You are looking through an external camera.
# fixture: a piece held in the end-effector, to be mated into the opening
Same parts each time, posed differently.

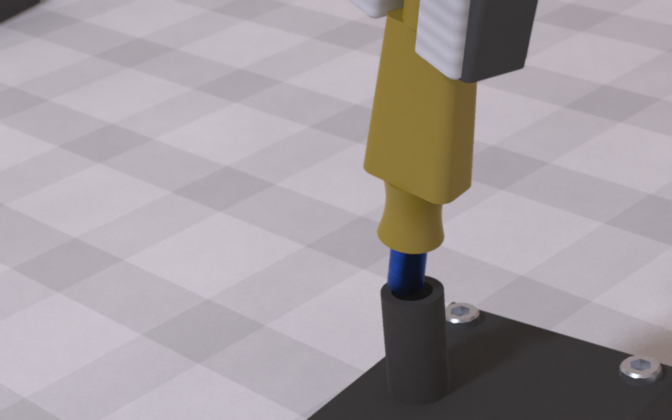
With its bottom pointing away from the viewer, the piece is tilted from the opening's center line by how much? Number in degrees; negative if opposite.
9
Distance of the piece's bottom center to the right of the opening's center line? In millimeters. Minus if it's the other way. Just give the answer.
-1
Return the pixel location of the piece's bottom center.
(405, 284)
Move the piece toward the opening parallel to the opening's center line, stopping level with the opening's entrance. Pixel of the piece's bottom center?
(405, 288)
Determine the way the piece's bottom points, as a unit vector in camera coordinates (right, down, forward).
[-0.06, 0.82, 0.58]
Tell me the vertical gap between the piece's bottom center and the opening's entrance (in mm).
1 mm

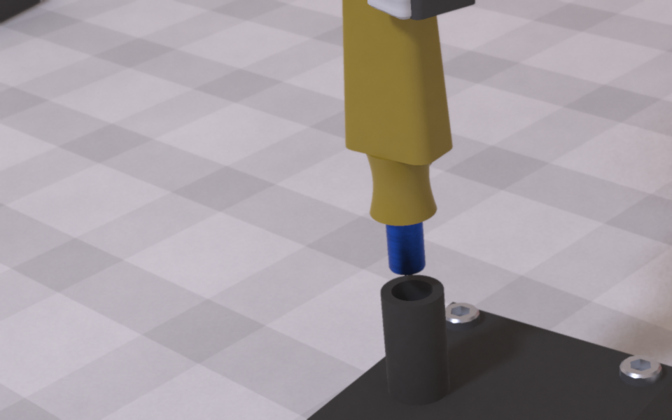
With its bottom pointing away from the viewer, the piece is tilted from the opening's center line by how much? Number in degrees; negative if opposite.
0
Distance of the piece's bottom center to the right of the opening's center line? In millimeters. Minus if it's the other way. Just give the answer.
0
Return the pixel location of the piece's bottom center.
(407, 266)
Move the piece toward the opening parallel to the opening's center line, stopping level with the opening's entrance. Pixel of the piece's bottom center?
(408, 287)
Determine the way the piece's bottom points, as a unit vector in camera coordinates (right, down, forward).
[0.08, 0.89, 0.45]
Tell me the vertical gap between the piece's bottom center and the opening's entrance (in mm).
4 mm

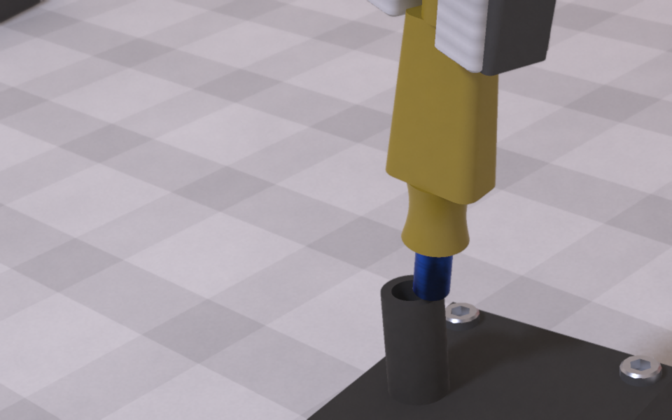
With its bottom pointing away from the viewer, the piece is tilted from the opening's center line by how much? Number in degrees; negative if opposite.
6
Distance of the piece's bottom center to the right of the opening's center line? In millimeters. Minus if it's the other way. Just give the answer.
3
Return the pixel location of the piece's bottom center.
(431, 290)
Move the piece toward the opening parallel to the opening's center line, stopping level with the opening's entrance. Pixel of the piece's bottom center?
(431, 297)
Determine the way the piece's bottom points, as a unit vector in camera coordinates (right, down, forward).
[-0.03, 0.84, 0.55]
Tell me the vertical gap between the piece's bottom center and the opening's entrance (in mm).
1 mm

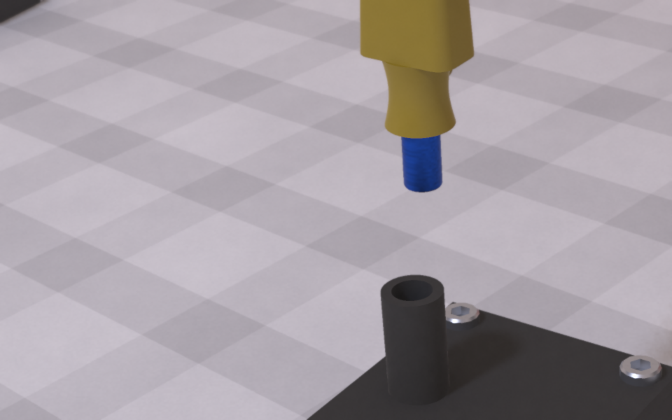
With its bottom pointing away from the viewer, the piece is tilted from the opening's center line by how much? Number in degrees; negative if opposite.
1
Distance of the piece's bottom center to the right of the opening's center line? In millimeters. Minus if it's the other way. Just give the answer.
3
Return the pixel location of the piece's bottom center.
(423, 183)
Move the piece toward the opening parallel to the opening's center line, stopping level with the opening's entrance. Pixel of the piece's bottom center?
(430, 303)
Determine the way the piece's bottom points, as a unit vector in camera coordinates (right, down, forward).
[0.07, 0.88, 0.47]
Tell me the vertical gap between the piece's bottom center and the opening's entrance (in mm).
20 mm

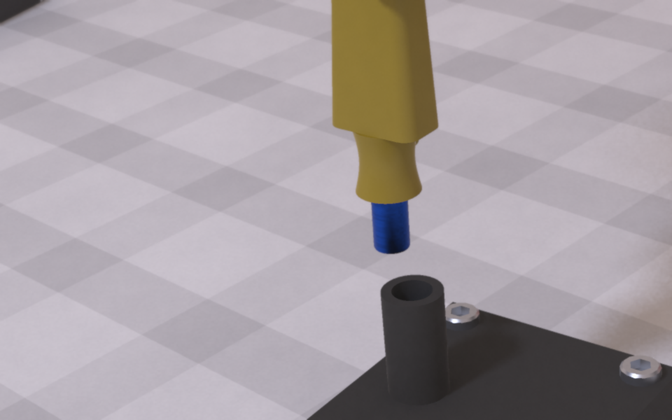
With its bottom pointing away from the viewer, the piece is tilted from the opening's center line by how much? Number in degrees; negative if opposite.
-1
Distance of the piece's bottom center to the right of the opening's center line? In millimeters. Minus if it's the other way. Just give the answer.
-3
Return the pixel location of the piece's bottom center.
(392, 246)
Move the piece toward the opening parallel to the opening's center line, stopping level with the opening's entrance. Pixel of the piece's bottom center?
(394, 277)
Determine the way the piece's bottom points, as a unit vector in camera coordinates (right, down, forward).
[0.07, 0.90, 0.44]
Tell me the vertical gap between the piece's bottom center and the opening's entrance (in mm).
6 mm

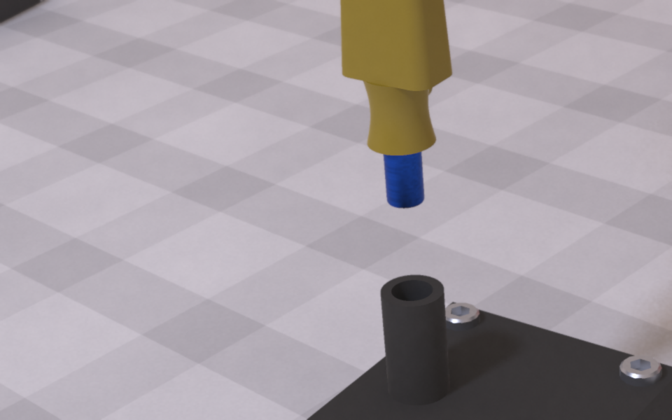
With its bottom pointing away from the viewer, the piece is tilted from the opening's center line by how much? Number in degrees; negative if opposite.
0
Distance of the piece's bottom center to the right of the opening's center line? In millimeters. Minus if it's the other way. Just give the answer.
0
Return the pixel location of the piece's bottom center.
(405, 200)
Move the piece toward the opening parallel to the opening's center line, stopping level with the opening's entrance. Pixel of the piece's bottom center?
(412, 290)
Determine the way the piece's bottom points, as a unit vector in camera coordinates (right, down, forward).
[0.08, 0.89, 0.45]
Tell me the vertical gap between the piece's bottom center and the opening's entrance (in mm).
15 mm

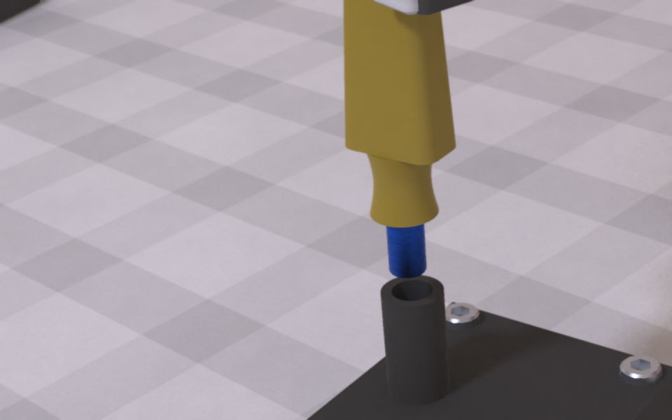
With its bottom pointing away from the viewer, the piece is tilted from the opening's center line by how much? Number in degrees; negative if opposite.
0
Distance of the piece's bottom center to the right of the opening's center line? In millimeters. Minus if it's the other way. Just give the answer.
0
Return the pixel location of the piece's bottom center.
(407, 269)
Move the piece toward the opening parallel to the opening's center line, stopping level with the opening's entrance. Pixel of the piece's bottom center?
(410, 305)
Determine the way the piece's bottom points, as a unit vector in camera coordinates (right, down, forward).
[0.08, 0.89, 0.45]
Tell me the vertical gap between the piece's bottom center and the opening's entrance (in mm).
6 mm

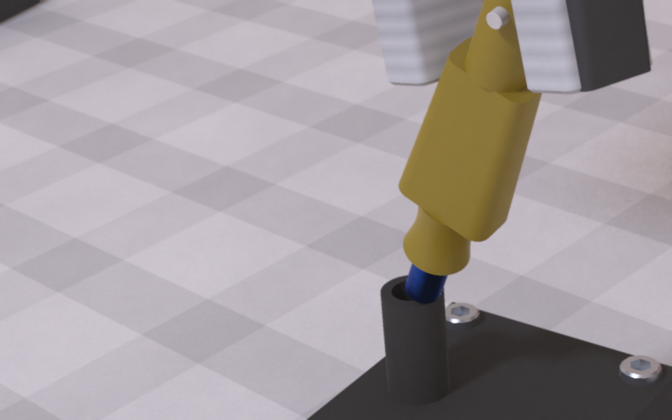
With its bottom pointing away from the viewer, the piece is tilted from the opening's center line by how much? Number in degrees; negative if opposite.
21
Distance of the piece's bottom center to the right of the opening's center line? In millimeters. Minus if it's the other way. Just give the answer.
2
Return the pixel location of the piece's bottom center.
(423, 289)
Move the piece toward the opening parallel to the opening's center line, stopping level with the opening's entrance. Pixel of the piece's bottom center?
(423, 297)
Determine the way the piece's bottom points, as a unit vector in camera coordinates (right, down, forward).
[-0.17, 0.66, 0.73]
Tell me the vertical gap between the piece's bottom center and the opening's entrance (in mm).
1 mm
